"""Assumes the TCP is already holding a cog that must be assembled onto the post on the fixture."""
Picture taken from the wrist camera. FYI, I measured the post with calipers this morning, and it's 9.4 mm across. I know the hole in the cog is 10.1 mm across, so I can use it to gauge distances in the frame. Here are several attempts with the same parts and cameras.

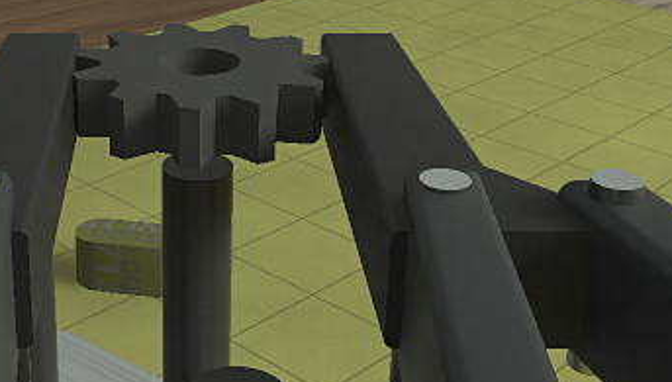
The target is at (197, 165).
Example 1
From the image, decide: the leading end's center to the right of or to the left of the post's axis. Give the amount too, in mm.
Right, 0.3 mm
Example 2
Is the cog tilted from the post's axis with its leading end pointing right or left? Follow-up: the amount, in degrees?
0°
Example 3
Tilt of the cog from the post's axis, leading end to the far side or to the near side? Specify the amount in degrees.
0°
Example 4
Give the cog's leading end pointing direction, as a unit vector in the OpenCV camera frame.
[0.00, 0.94, 0.35]
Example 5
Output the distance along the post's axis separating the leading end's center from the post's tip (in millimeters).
8.7 mm

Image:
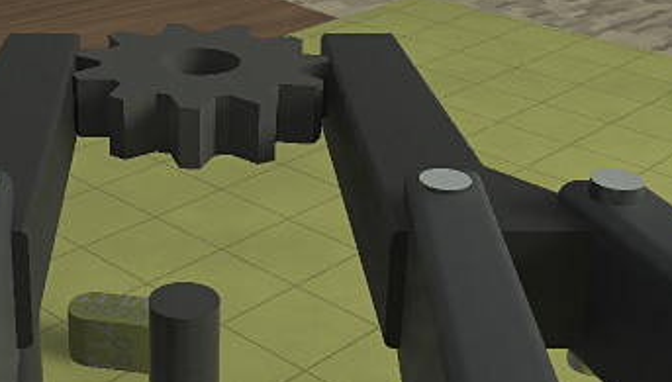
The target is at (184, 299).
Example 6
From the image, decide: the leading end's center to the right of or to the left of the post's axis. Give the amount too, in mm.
Right, 1.9 mm
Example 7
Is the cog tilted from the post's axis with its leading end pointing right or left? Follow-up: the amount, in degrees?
0°
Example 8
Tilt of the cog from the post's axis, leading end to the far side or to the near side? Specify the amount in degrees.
0°
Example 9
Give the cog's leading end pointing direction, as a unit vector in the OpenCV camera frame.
[0.00, 0.94, 0.35]
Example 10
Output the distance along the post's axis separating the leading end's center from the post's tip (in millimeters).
25.2 mm

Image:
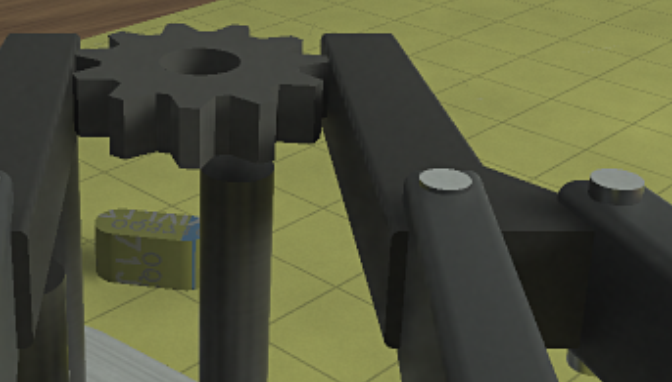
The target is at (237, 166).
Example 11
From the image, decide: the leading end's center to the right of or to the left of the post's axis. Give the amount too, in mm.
Left, 4.8 mm
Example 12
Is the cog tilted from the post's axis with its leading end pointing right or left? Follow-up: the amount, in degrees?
0°
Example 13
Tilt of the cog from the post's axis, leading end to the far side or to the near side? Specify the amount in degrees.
Near side, 1°
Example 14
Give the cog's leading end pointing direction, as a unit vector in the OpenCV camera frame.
[0.00, 0.94, 0.35]
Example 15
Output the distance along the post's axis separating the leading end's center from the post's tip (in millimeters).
6.6 mm

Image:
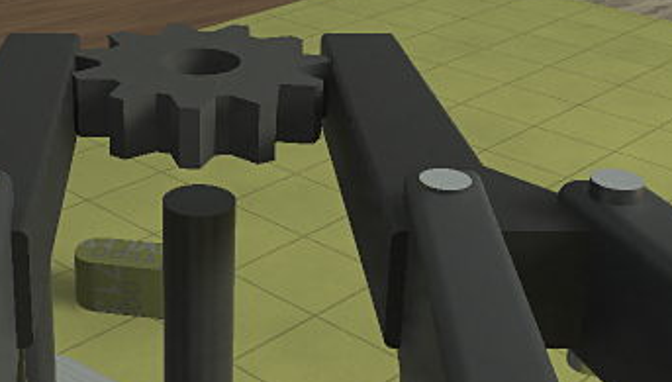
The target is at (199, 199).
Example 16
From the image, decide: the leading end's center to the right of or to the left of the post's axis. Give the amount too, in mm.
0.0 mm
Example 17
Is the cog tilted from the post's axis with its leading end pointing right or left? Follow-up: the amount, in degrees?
0°
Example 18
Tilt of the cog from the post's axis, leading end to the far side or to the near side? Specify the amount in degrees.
0°
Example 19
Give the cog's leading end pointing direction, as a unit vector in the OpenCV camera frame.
[0.00, 0.94, 0.35]
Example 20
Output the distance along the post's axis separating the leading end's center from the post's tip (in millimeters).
11.4 mm

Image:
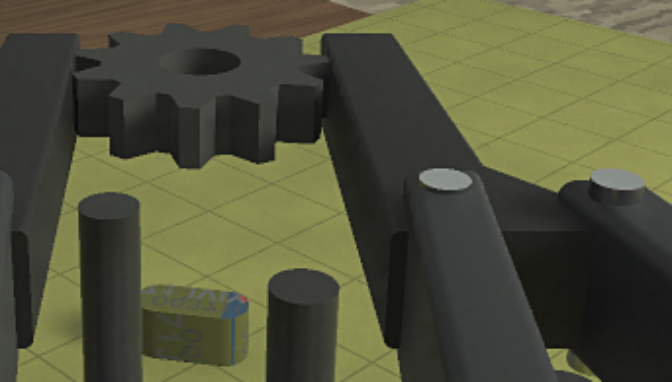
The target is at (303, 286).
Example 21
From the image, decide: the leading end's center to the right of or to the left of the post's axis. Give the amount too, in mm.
Left, 13.8 mm
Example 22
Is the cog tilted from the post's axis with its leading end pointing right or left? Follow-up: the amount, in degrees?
0°
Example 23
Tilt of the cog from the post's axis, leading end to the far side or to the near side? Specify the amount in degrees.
0°
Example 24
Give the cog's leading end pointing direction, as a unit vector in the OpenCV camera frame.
[0.00, 0.94, 0.35]
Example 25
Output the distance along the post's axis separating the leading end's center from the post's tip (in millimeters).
24.1 mm

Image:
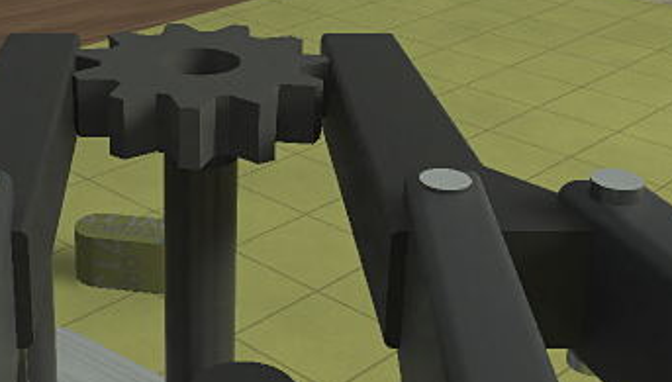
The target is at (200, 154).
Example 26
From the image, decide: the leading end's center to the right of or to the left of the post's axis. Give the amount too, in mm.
Left, 0.2 mm
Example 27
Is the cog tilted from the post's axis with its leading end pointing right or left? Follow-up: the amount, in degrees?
0°
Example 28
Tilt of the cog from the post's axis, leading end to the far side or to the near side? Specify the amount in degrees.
0°
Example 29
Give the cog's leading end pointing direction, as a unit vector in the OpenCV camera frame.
[0.00, 0.94, 0.35]
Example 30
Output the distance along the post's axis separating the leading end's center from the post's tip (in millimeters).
5.1 mm

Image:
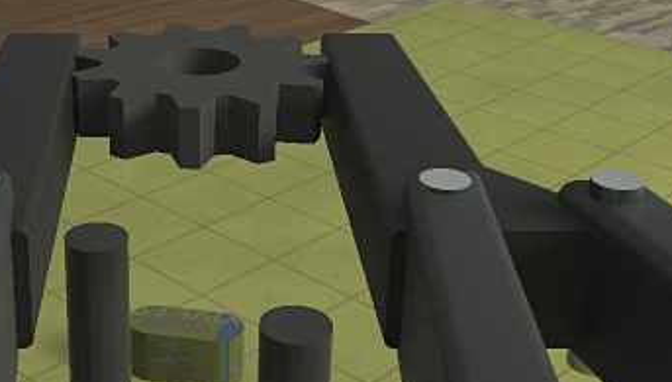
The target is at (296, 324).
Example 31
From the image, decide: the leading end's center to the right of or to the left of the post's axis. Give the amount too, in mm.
Left, 12.7 mm
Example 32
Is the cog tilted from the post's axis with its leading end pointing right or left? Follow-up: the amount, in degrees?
0°
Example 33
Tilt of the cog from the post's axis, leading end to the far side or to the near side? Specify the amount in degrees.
0°
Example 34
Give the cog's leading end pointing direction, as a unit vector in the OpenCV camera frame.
[0.00, 0.94, 0.35]
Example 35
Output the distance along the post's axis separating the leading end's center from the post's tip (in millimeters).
25.9 mm
